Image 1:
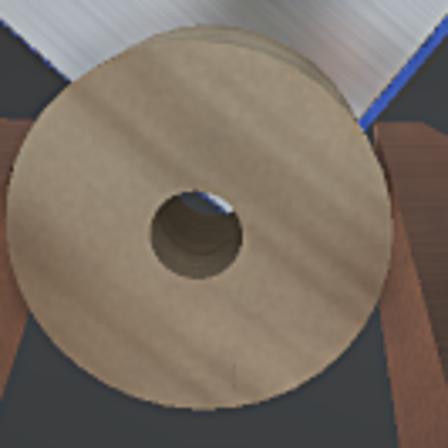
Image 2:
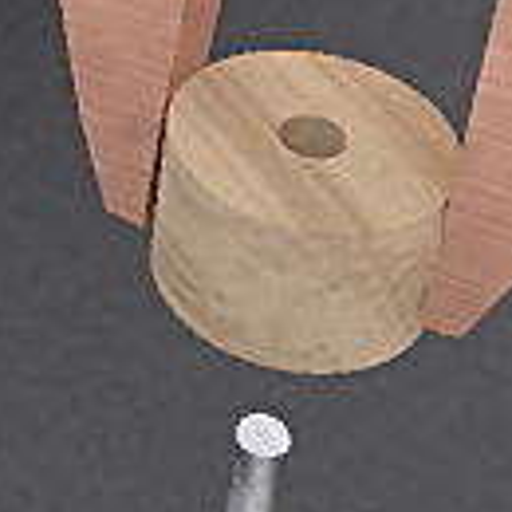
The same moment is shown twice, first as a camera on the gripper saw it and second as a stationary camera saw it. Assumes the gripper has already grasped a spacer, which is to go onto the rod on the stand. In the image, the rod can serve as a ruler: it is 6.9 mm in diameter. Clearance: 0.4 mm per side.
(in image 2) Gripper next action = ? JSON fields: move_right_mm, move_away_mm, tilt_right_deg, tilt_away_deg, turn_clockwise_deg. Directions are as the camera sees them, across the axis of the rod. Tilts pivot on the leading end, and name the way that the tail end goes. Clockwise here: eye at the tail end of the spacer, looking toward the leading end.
{"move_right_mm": 0.0, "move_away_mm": 0.0, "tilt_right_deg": 0, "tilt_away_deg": 0, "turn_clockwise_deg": 0}
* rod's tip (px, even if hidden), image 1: [225, 134]
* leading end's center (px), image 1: [211, 180]
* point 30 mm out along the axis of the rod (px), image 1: [209, 189]
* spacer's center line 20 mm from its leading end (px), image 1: [196, 235]
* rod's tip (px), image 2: [263, 432]
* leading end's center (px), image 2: [289, 273]
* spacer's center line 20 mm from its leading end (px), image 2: [312, 137]
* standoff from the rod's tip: 26.0 mm
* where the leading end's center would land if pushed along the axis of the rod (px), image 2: [263, 432]
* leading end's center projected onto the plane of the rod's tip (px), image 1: [225, 134]
